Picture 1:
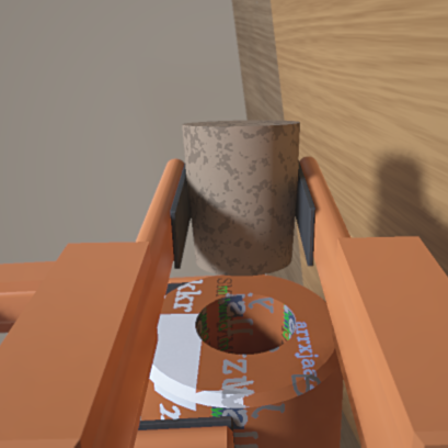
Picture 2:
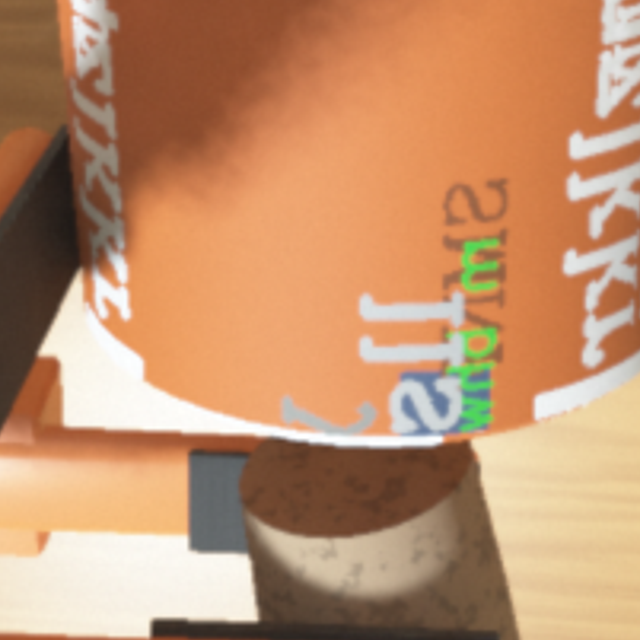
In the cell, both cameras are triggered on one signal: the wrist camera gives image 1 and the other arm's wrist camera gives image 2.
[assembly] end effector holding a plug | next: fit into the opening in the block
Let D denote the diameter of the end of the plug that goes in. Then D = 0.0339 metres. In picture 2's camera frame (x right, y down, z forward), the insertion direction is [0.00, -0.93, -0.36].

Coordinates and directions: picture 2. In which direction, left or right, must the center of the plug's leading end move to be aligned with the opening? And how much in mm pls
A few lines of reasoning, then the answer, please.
Leading end at [355, 463], opening at [388, 281]
Gap along the axis ≈ 26.2 mm
Pushed straight in, it lands at [353, 282]
Its miss has a component of 34.7 px left
Scale that way ≈ 8.15 px/mm
Offset = 34.7 / 8.15 = 4.3 mm
Final answer: right, 4.3 mm

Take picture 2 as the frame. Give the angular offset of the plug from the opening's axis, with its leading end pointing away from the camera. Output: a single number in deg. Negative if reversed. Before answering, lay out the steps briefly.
Leading end at [355, 463]
20 mm back along its center line: [380, 588]
If it were straight, that would be at [356, 589]
The difference has a component of 0.3 px towards the camera
At about 4.95 px/mm, that's 0.3 / 4.95 = 0.1 mm
Its back end leans asin(0.1 / 20) = 0° that way
Final answer: 0

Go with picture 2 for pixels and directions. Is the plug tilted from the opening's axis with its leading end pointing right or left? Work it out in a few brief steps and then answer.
Leading end at [355, 463]
20 mm back along its center line: [380, 588]
If it were straight, that would be at [356, 589]
The difference has a component of 24.0 px right
At about 7.45 px/mm, that's 24.0 / 7.45 = 3.2 mm
Its back end leans asin(3.2 / 20) = 9° that way, so its leading end points left
Final answer: left

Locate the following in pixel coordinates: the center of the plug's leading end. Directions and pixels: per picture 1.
[244, 259]

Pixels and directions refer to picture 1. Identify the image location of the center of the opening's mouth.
[245, 321]

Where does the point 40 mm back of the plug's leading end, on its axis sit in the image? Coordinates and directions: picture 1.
[241, 133]

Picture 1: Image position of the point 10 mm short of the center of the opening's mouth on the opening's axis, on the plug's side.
[245, 296]

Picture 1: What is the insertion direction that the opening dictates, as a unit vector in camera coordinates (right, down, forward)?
[0.02, 0.95, 0.31]

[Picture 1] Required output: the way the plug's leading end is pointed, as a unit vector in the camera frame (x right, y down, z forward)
[0.02, 0.99, 0.15]

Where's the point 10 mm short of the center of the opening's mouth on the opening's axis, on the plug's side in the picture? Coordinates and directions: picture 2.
[388, 352]

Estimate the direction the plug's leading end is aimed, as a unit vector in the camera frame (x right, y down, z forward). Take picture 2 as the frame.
[-0.16, -0.92, -0.35]

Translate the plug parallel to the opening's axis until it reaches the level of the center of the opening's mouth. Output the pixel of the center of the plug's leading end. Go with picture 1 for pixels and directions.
[245, 329]
